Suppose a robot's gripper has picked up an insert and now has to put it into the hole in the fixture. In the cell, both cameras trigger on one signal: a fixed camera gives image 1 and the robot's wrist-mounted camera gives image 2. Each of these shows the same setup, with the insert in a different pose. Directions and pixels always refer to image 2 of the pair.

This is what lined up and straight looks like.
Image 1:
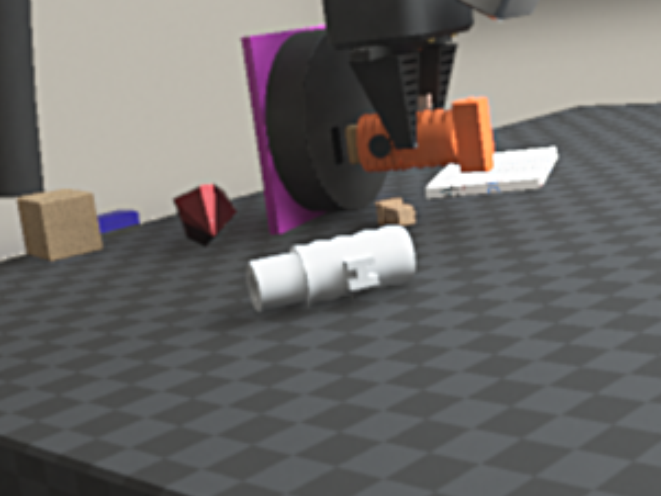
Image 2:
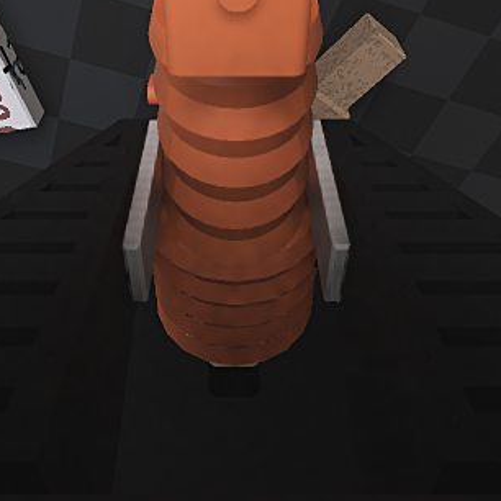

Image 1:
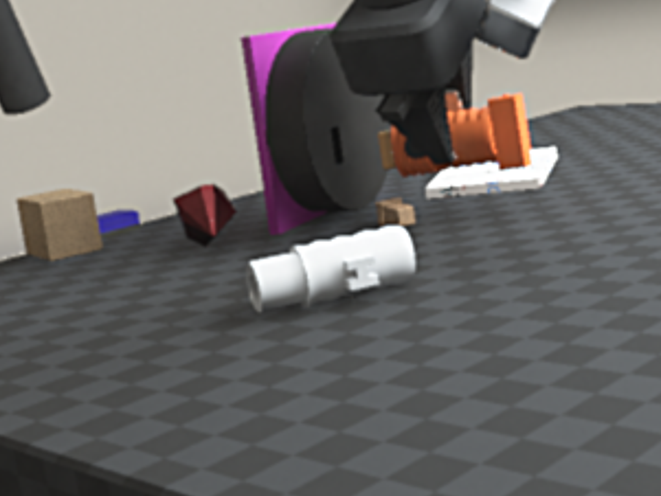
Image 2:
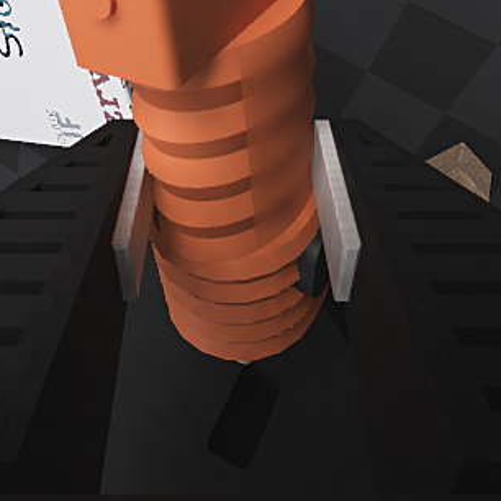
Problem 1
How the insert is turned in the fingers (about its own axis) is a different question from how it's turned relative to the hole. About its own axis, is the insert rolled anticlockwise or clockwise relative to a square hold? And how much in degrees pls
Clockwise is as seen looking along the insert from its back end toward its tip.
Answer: clockwise, 30°
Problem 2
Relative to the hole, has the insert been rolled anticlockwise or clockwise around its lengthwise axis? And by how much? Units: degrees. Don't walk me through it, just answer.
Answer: clockwise, 4°
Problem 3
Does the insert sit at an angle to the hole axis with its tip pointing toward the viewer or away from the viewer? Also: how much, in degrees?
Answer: away, 2°
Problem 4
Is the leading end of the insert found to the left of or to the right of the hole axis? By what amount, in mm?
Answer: right, 0.8 mm

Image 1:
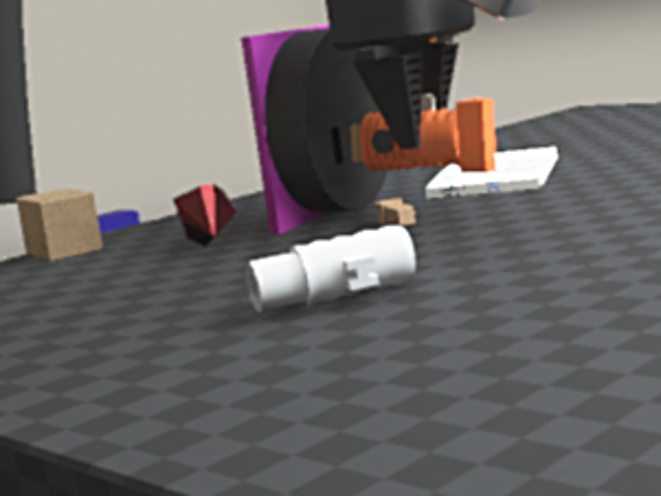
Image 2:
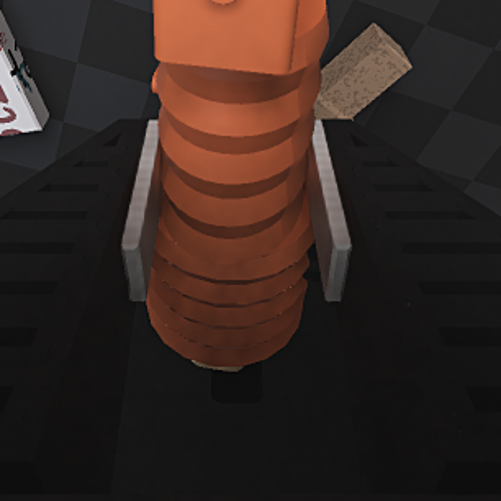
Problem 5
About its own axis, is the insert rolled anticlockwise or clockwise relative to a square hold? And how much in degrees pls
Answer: clockwise, 8°
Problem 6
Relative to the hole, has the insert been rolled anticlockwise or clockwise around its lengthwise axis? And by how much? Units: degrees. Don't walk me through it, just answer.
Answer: clockwise, 8°
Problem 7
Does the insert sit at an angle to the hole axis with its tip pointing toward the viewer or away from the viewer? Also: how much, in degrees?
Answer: toward, 1°
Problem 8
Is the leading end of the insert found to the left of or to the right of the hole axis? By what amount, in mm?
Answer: left, 2.6 mm

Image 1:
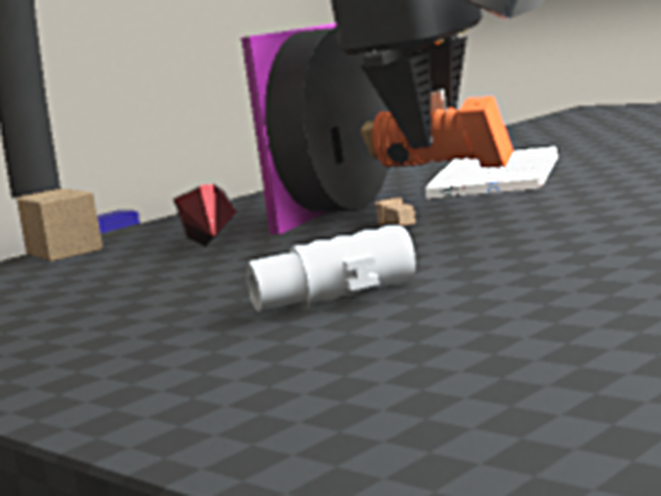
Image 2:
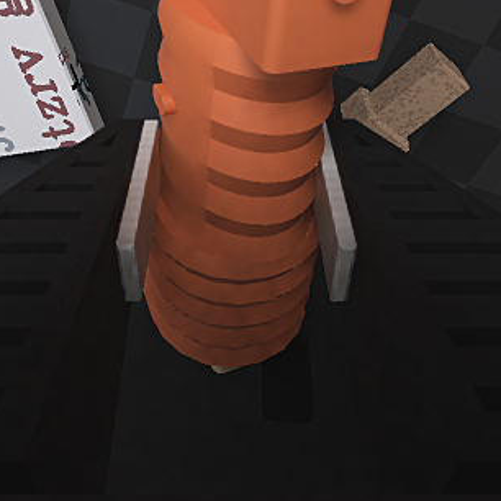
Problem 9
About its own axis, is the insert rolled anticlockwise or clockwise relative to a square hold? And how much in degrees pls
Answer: anticlockwise, 22°
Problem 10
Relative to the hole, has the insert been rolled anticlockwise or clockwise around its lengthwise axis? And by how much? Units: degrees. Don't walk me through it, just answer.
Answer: anticlockwise, 26°
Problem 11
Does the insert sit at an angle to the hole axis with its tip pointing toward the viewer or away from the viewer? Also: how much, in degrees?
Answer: 0°
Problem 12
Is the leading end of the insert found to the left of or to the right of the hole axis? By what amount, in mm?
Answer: left, 14.2 mm

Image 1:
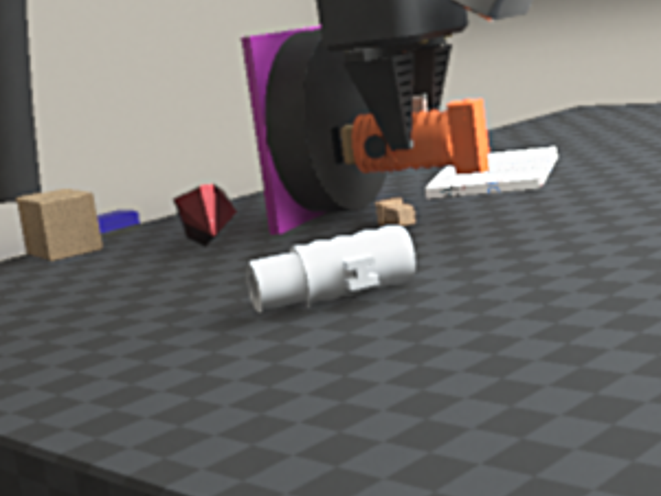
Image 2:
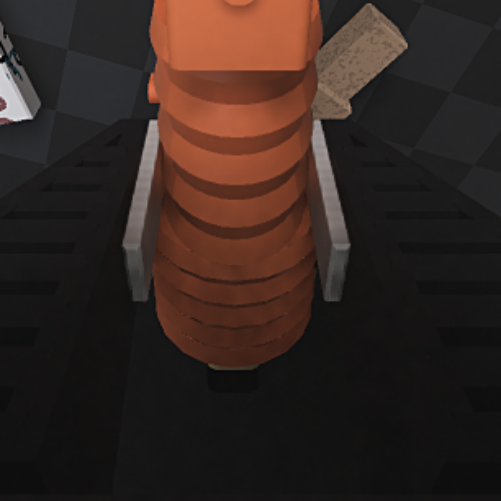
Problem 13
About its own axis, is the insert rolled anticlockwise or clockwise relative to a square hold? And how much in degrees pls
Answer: 0°
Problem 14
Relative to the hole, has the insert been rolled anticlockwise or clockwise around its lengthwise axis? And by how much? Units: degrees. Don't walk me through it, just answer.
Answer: 0°
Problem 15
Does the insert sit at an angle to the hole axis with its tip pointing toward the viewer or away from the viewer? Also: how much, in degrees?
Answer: 0°
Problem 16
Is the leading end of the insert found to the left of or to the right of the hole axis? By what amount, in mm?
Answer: 0.0 mm
